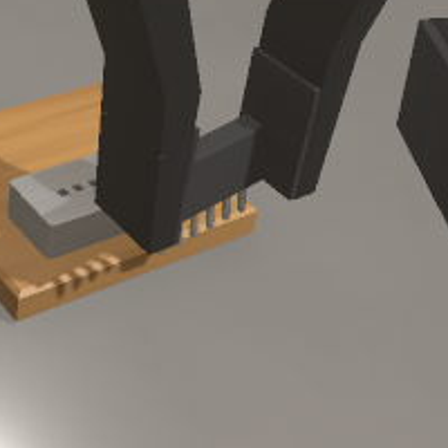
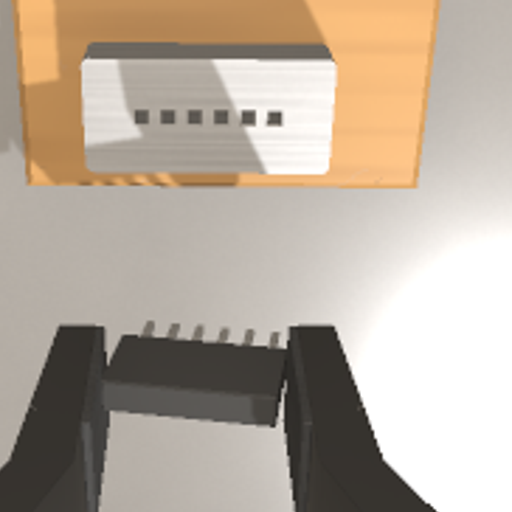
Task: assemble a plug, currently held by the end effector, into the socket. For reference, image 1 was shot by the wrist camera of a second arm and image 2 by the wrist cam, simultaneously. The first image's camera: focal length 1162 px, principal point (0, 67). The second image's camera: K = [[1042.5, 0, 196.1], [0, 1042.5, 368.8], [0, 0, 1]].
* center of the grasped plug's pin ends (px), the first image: (202, 231)
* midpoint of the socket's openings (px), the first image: (101, 179)
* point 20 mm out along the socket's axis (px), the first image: (112, 92)
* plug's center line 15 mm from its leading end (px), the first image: (203, 165)
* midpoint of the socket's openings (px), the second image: (208, 118)
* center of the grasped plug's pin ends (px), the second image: (212, 329)
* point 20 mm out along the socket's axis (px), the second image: (209, 173)
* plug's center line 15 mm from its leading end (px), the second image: (193, 385)
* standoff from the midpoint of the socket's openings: 8 mm
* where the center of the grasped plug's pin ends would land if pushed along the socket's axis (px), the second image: (212, 304)
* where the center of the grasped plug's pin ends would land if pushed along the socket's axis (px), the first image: (195, 264)
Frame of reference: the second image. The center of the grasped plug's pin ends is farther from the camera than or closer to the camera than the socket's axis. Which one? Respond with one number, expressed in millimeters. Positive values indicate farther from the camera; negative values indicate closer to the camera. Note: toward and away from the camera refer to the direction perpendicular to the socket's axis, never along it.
+28
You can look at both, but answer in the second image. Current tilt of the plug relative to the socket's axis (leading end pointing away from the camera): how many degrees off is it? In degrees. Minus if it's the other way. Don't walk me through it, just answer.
+1
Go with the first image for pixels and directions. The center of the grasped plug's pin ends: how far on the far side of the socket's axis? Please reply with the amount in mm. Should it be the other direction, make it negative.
-20
